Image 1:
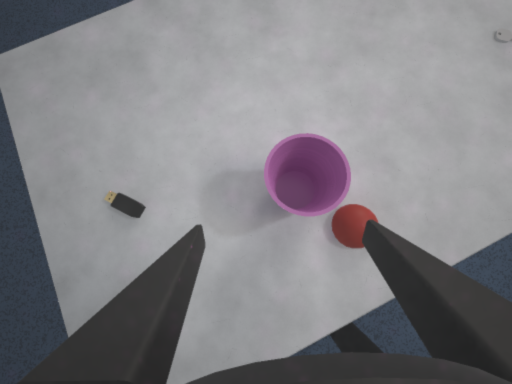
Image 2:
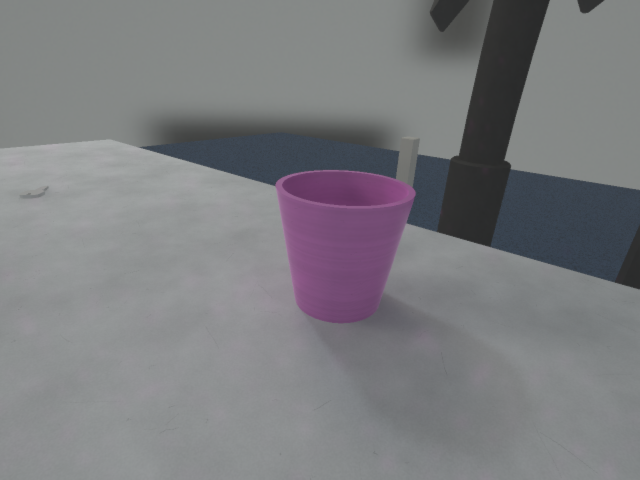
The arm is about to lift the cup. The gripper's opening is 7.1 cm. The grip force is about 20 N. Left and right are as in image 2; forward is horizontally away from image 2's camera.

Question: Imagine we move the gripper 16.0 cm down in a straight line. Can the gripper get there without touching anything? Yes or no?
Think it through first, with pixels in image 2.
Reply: Path of the gripper's tip: (494, 13) to (432, 314)
Height above the table: 15.4 cm to -0.6 cm
After 15.1 cm, a finger hits the table at (404, 277).
Answer: No
